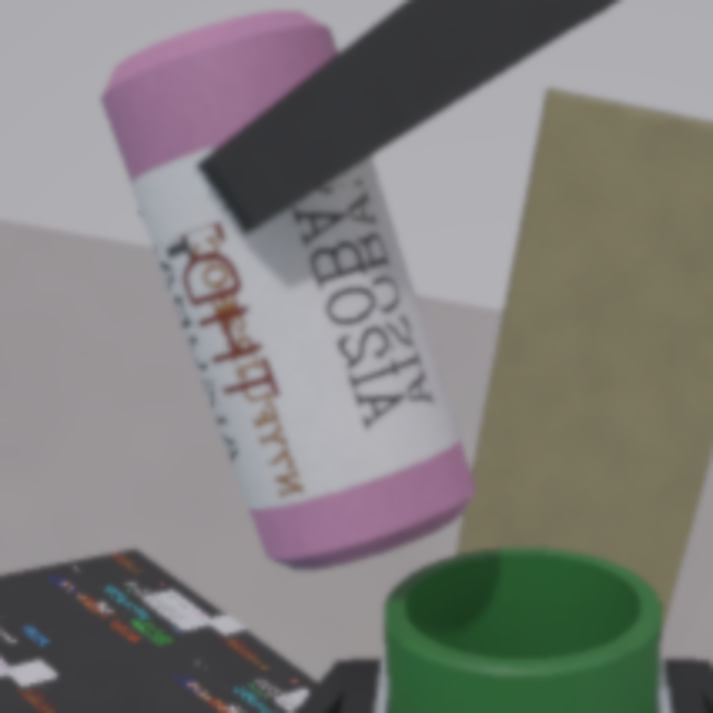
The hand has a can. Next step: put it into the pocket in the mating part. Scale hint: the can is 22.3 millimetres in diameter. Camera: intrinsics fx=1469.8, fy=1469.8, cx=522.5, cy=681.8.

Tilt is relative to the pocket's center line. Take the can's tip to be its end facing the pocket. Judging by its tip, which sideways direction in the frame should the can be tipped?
Left

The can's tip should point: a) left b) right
a

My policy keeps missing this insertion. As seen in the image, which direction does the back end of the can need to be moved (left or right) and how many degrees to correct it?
Right, 16 degrees

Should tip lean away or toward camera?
away

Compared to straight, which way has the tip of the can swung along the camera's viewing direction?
Toward the camera

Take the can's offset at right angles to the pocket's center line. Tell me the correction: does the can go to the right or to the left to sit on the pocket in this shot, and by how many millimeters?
To the right, 14.6 millimeters

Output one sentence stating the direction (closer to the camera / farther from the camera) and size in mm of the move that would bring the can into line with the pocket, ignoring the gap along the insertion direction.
Move it 4.2 mm closer to the camera.
